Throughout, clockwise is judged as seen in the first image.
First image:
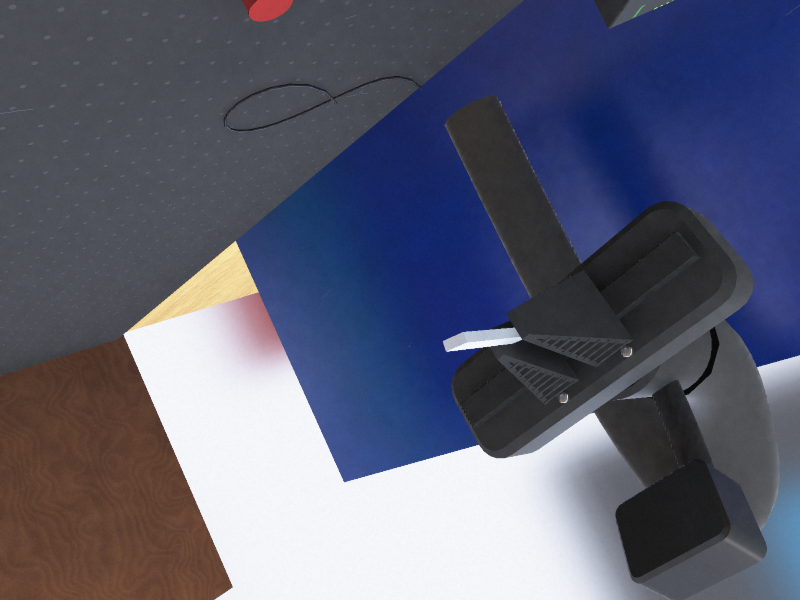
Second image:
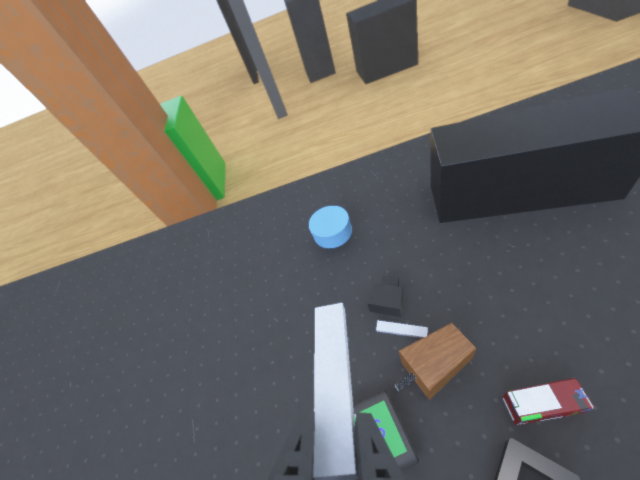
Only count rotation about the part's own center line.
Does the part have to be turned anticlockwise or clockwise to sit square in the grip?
anticlockwise

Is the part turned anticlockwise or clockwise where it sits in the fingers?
clockwise
